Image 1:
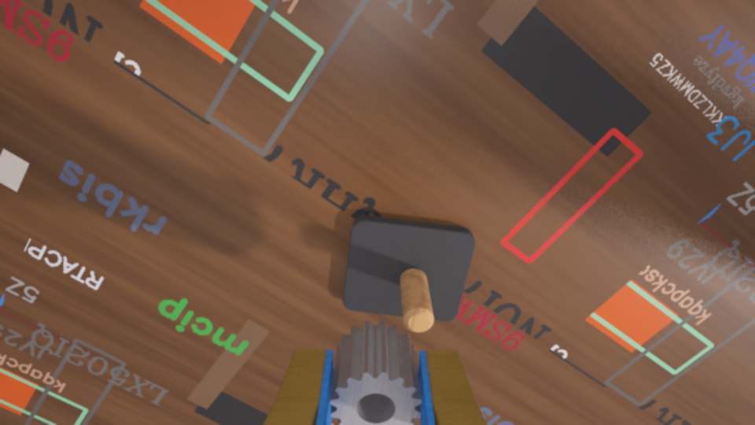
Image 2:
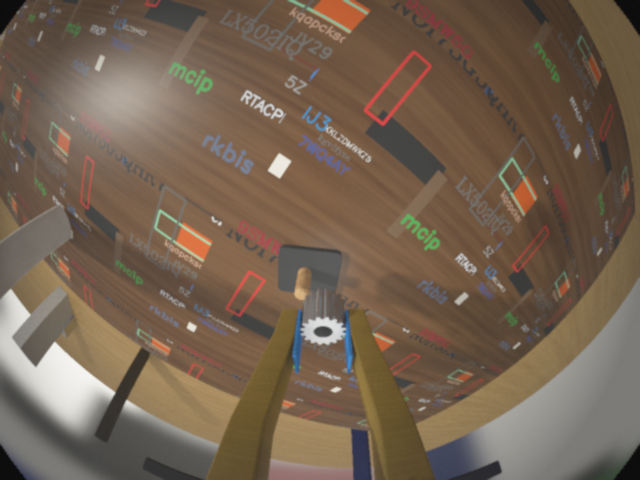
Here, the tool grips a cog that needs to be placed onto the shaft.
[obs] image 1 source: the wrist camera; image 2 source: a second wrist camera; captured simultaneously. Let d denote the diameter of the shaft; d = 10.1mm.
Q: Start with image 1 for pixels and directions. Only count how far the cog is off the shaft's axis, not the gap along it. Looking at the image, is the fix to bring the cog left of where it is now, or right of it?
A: The fix is to bring it right.
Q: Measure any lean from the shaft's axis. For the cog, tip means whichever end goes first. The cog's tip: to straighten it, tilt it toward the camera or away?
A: Toward, by 2°.
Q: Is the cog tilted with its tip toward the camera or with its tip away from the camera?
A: It's tilted 2° with its tip away from the camera.
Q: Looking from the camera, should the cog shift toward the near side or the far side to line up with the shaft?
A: Near side
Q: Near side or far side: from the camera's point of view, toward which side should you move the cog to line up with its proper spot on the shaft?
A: Near side
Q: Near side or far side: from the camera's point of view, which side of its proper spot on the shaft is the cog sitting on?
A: Far side
